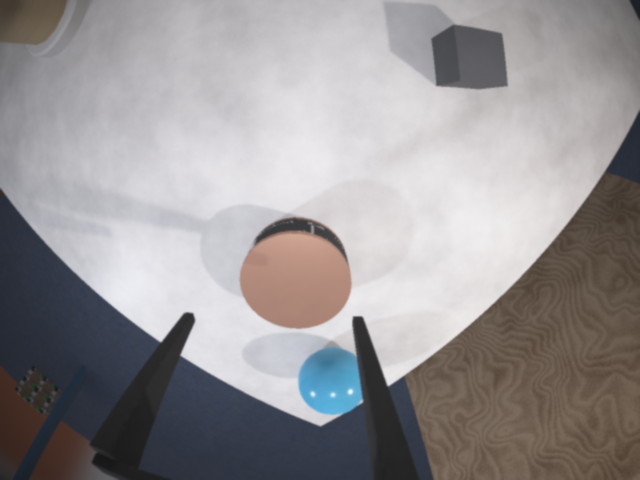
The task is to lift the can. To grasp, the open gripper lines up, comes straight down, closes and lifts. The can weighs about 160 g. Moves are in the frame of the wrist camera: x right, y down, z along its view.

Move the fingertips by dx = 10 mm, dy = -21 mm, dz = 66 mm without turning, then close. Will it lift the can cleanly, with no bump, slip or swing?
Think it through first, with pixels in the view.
Open fingertips: (237, 272) and (355, 272)
Their height above the table: 16 mm
Way in: clear.
The fingers overlap it by 19 mm from their tips.
Width at the pads: 84 mm
Once gripped, the pads press on it head-on.
Weight: about 160 g
Center of mass: (296, 274), 0 mm horizontally from the middle of where it's gripped
The pads can hold that.
Answer: Yes.
